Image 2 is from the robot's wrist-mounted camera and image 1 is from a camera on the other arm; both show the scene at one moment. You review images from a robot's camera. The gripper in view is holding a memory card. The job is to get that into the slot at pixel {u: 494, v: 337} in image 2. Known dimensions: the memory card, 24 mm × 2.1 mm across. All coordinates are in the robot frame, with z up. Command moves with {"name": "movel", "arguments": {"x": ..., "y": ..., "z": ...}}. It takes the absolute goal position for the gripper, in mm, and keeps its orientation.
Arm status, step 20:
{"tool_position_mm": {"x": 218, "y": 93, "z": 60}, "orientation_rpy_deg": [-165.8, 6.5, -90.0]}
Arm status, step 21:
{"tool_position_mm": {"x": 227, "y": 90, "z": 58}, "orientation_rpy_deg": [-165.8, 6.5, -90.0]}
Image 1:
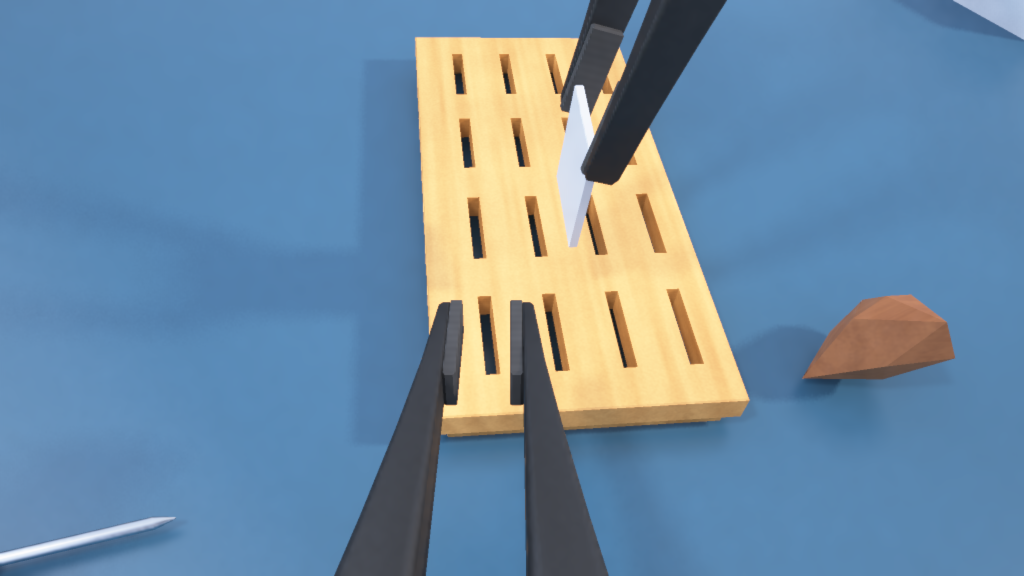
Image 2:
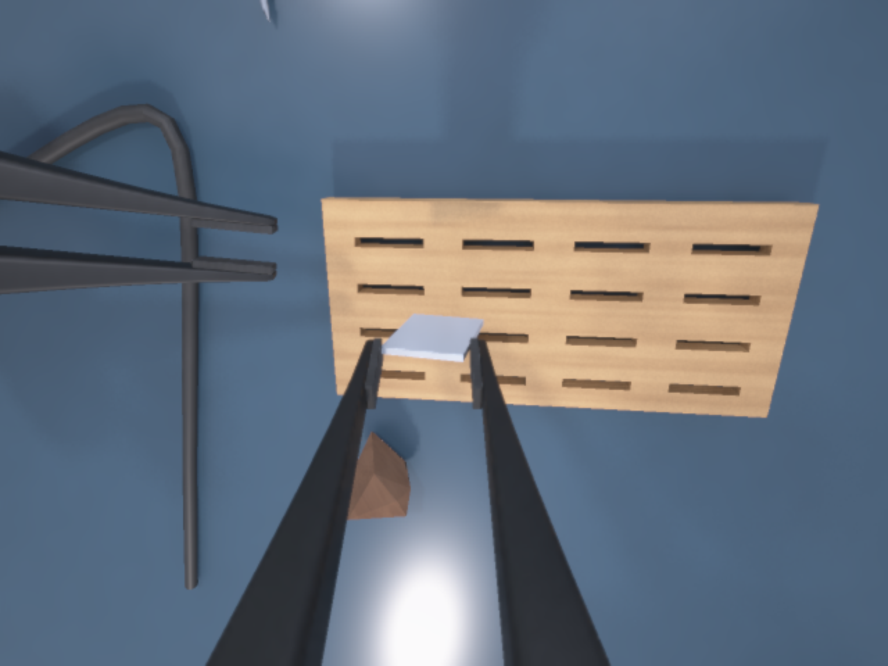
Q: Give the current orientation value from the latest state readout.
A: [-165.8, 6.5, -90.0]
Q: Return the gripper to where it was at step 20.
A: {"name": "movel", "arguments": {"x": 218, "y": 93, "z": 60}}
